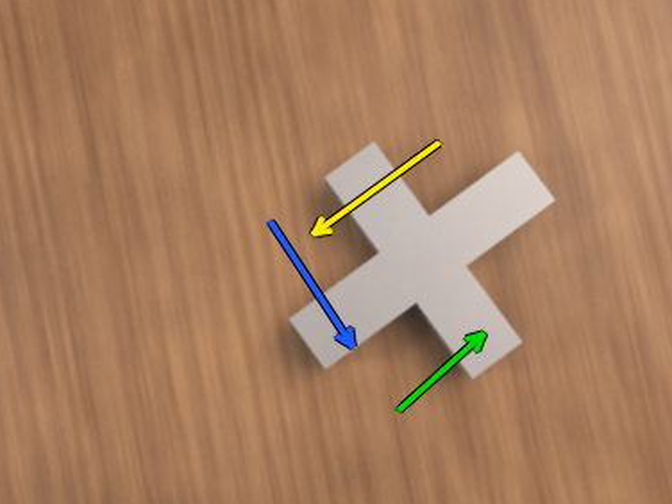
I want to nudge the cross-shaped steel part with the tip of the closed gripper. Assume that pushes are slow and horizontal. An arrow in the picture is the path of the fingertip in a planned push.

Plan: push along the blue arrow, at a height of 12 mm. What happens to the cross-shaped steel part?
It slides, and turns counterclockwise by about 30° (seen from above).
